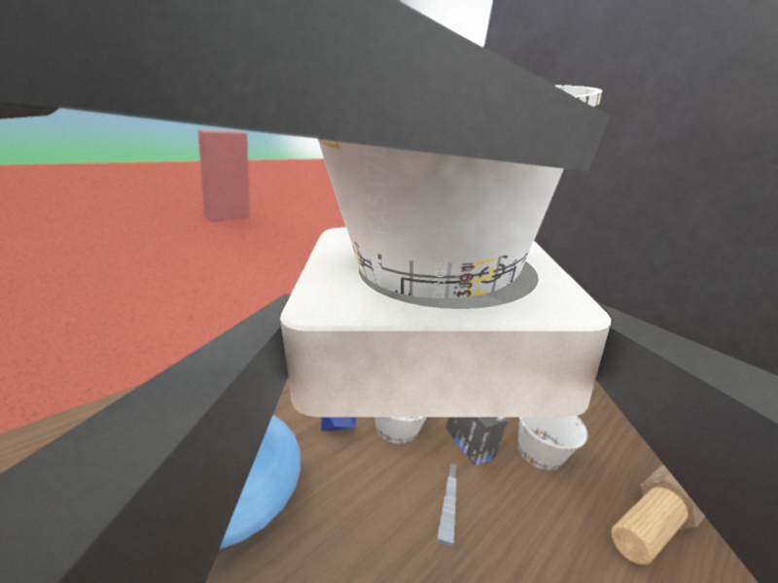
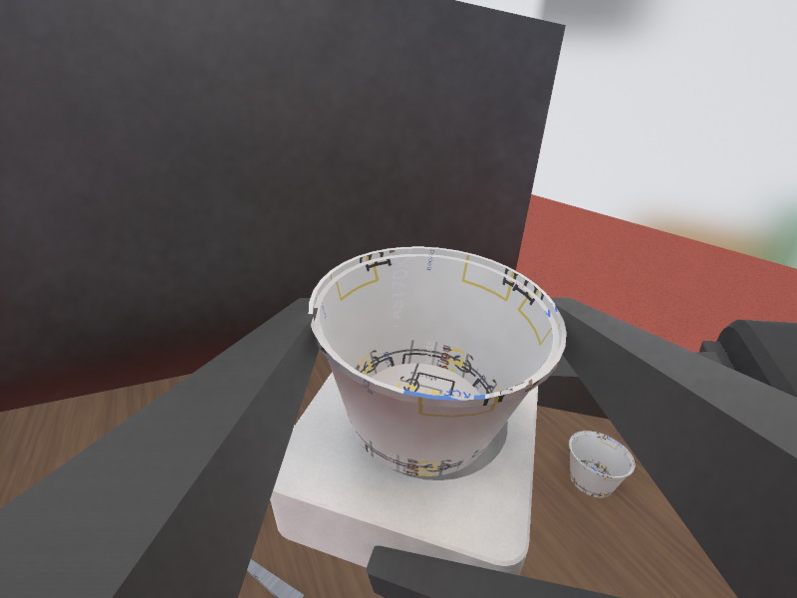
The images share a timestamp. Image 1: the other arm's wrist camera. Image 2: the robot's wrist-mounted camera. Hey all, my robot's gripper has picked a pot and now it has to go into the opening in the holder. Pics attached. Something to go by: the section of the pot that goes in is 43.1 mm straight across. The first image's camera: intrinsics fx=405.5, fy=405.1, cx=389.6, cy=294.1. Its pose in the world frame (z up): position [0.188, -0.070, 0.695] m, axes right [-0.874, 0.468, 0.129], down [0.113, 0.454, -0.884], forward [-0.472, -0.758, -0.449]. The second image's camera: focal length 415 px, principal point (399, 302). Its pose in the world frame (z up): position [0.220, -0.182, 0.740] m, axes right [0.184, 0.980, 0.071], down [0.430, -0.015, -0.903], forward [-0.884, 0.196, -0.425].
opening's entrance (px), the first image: (446, 268)
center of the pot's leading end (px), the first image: (438, 258)
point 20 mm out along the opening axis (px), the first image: (451, 191)
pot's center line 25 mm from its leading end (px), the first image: (441, 162)
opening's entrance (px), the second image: (431, 413)
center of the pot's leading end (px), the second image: (421, 412)
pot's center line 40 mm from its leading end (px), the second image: (436, 304)
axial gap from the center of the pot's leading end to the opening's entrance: 2 mm
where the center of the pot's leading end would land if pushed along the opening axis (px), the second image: (421, 415)
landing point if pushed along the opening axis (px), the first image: (438, 264)
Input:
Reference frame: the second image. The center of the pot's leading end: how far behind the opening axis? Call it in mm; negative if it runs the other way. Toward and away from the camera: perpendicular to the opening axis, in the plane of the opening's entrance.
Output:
-1
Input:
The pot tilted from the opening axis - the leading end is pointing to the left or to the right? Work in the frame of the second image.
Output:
left
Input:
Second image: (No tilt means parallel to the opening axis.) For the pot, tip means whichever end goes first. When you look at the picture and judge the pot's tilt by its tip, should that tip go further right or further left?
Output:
The tip should go further right.
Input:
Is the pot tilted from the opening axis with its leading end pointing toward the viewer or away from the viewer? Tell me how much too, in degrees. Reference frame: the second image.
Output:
away, 2.4 degrees
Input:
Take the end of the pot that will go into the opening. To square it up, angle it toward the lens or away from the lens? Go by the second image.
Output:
Toward the lens
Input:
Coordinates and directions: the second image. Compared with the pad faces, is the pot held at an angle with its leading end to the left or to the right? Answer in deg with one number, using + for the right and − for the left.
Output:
-3.3
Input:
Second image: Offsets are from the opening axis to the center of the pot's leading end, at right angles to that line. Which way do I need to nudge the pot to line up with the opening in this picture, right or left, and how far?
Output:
Right, 3 mm
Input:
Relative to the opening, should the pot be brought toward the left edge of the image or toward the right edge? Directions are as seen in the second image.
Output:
It should be brought toward the right edge.
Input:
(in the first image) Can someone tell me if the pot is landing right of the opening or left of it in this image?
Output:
It's landing left of it.
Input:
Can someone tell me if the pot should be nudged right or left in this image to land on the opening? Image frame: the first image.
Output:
It should be nudged right.
